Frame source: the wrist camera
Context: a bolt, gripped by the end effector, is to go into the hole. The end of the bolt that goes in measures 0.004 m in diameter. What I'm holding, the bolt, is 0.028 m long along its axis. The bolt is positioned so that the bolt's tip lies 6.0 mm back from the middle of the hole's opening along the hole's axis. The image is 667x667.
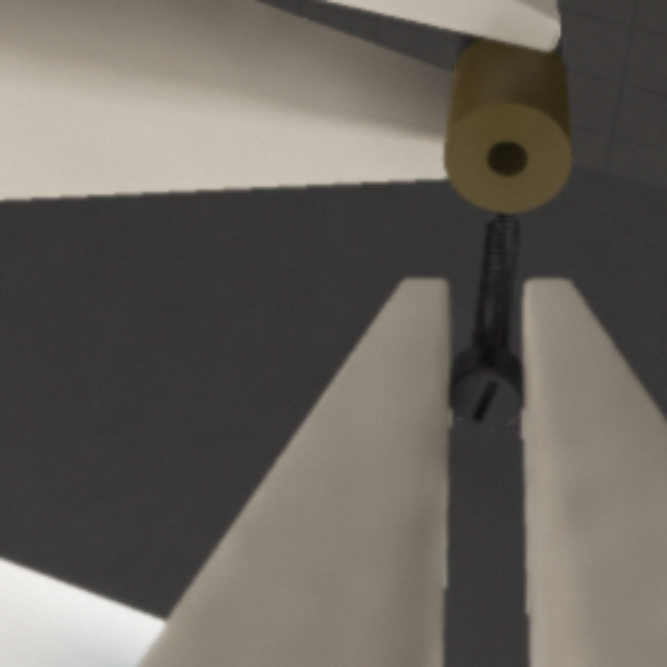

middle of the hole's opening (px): (507, 158)
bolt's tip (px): (503, 226)
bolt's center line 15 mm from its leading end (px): (494, 312)
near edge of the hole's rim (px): (507, 141)
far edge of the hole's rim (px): (506, 176)
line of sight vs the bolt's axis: 36°
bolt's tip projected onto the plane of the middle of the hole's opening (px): (504, 196)
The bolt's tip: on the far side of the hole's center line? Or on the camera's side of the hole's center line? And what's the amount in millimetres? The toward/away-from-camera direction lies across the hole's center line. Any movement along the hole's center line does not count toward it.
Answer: 5.4 mm to the far side
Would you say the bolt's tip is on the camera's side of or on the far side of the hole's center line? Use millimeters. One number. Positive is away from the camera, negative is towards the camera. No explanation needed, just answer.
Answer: 5.4
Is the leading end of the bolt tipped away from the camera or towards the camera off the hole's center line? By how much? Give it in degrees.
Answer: 0°
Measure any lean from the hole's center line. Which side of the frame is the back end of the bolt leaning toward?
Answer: Left
